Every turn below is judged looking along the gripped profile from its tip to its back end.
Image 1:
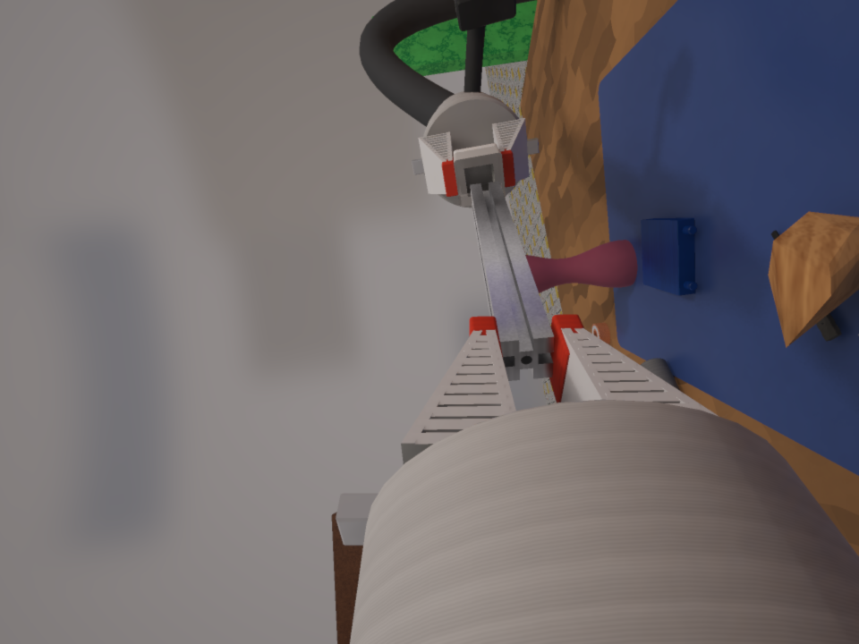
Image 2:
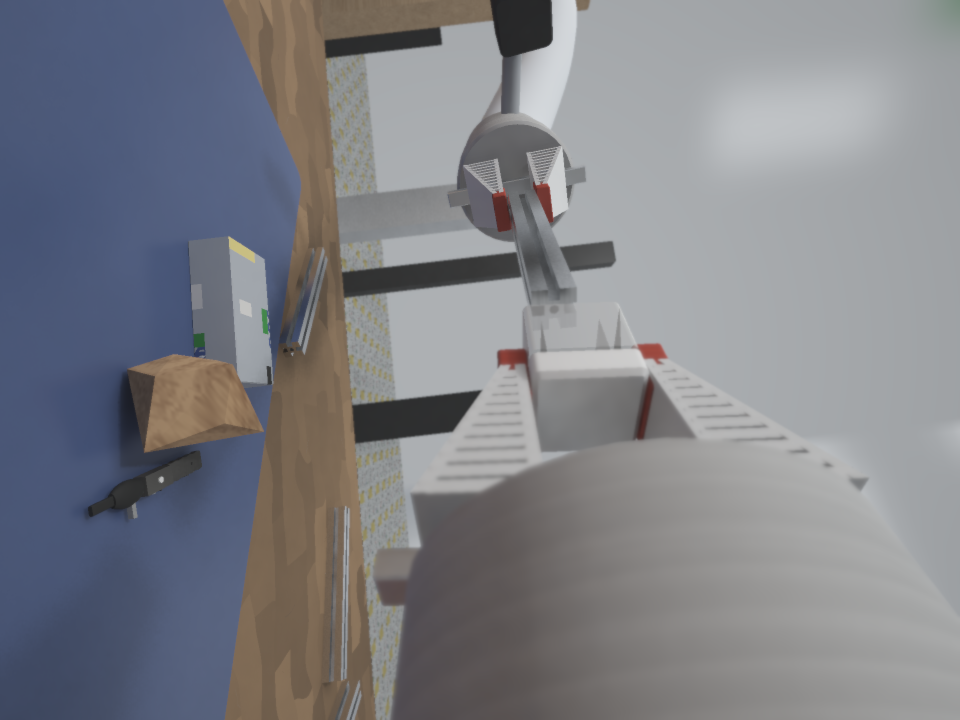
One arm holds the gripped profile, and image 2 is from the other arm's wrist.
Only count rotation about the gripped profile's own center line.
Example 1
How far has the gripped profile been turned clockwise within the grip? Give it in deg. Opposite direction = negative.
5

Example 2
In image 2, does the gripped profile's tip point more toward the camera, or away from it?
Toward
